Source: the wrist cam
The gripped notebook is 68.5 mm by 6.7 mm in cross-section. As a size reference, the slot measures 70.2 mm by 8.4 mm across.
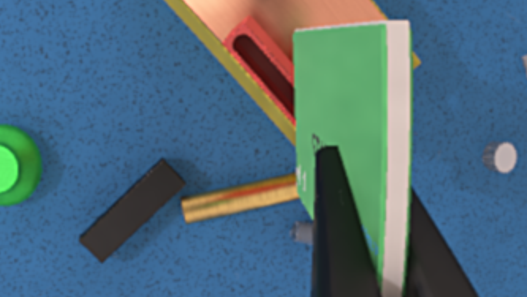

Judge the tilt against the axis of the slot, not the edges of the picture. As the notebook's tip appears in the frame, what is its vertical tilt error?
Tip tilted down
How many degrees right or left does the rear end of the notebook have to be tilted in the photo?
6° left.
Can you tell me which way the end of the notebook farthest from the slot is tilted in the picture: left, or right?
Right
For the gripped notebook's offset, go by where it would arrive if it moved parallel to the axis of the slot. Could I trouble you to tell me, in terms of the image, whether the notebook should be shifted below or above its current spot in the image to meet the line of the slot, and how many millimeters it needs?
Above, 4.2 mm
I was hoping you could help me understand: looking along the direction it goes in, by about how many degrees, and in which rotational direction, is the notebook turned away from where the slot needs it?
39° clockwise
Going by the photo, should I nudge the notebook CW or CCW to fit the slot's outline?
Nudge it 39° CCW.
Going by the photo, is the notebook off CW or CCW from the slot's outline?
It's off 39° CW.
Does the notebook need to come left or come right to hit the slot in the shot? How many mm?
Left, 3.9 mm
